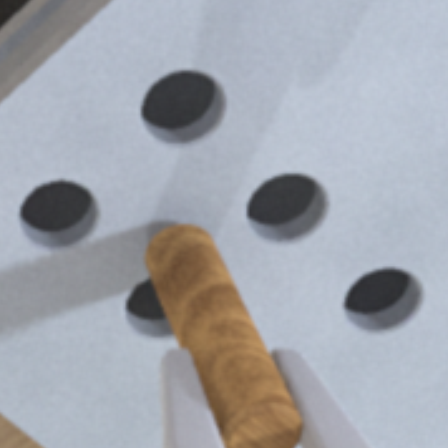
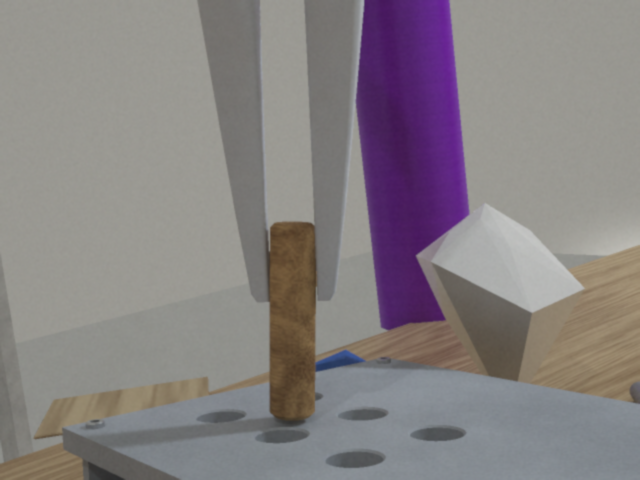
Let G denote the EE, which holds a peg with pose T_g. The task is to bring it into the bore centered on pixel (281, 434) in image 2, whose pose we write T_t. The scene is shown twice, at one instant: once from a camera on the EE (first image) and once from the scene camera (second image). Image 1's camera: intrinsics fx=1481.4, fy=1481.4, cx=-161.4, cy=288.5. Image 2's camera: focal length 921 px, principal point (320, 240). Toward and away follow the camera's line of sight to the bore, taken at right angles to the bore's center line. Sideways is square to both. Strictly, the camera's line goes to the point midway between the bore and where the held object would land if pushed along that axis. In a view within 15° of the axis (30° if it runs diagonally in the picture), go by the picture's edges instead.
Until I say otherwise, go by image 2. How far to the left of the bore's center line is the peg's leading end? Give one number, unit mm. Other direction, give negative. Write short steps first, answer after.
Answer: Tip at (292, 415), bore at (281, 434)
Gap along the axis ≈ 1.3 mm
Pushed straight in, it lands at (292, 421)
Its miss has a component of 11.8 px to the right
Scale that way ≈ 4.58 px/mm
Offset = 11.8 / 4.58 = 2.6 mm
Answer: -2.6
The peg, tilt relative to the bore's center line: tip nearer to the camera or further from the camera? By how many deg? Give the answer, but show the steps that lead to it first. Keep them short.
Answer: If it were straight, the peg would be seen about 75° from end-on
It's seen about 73° from end-on
Its back end leans 75 - 73 = 2° nearer to the camera, so its tip points further from the camera
Answer: Further, 2 degrees
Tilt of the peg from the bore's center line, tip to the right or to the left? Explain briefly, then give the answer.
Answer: Tip at (292, 415)
30 mm back along its center line: (292, 282)
If it were straight, that would be at (286, 282)
The difference has a component of 6.3 px to the right
At about 4.52 px/mm, that's 6.3 / 4.52 = 1.4 mm
Its back end leans asin(1.4 / 30) = 3° that way, so its tip points to the left
Answer: Left
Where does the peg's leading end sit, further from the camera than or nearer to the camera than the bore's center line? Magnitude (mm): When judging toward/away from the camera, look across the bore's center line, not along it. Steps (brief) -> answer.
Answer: Image 2: tip at (292, 415), bore at (281, 434)
Image 1: tip at (178, 250), bore at (162, 308)
Let g be the gap along the axis, d the offset away from image 2's camera, and s the offset to the right in image 2
s ≈ 2.6 mm
In image 2 it looks 4.2 mm out along the axis: 0.96 g + 0.27 d = 4.2
In image 1 it looks -7.3 mm out along the axis: 0.57 g - 0.8 d + 0.17 s = -7.3
Solving: g = 1.4 mm, d = 10.7 mm
Answer: Further, 10.7 mm
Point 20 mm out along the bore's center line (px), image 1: (189, 386)
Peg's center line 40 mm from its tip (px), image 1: (256, 423)
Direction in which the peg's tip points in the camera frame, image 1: [-0.05, -0.56, 0.83]
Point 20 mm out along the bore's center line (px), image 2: (277, 341)
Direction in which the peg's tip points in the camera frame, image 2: [-0.01, 0.99, 0.11]
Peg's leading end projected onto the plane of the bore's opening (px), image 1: (176, 245)
